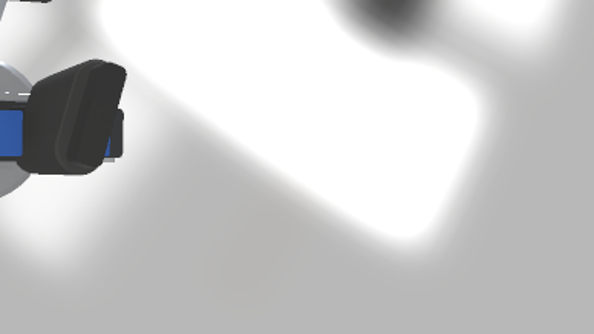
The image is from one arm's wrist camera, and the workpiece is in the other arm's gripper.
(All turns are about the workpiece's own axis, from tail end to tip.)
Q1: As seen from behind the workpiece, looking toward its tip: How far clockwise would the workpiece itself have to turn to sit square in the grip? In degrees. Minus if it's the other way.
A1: 17.2
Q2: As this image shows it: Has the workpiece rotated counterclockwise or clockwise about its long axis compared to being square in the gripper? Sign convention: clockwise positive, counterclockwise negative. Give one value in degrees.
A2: 17.2
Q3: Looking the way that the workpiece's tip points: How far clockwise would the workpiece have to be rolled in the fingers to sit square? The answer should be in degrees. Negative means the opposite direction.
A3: 17.2
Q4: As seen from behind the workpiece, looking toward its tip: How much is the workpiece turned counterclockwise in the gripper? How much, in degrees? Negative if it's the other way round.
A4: 17.2
